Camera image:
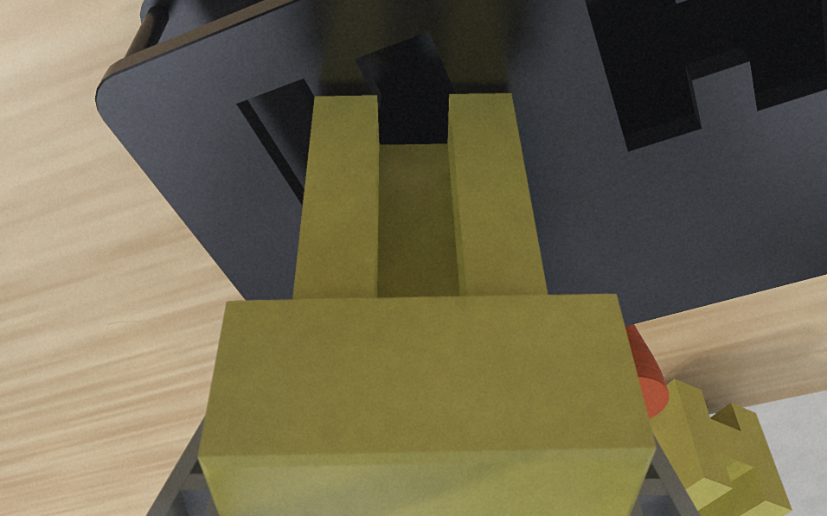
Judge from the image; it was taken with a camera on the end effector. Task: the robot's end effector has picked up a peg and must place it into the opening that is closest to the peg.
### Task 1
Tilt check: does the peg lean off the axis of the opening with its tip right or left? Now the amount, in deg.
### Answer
1° left
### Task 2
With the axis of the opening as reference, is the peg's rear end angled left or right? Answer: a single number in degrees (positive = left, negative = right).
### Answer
-1
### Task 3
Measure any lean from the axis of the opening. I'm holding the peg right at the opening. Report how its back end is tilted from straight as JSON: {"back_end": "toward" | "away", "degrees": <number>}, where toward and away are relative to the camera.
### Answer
{"back_end": "away", "degrees": 3}
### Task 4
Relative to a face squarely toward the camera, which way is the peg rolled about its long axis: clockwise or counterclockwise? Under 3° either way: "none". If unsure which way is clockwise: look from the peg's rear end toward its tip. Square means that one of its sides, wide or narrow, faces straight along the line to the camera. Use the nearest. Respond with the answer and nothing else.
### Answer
none
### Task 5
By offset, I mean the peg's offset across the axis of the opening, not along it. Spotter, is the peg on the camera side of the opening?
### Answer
No
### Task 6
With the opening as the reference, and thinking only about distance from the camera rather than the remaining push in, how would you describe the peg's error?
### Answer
Further from the camera than the target
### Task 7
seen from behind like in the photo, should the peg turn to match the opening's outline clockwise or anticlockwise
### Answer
anticlockwise
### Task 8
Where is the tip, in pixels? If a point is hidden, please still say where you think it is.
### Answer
(413, 170)
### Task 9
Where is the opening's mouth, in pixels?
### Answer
(373, 150)
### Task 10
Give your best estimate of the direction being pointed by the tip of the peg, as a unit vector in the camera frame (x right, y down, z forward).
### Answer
[-0.02, -0.72, 0.70]
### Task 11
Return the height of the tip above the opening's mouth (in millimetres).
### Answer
1.5
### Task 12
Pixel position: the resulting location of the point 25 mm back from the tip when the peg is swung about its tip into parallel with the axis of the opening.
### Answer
(413, 248)
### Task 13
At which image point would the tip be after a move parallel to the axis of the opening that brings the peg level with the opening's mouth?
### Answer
(413, 166)
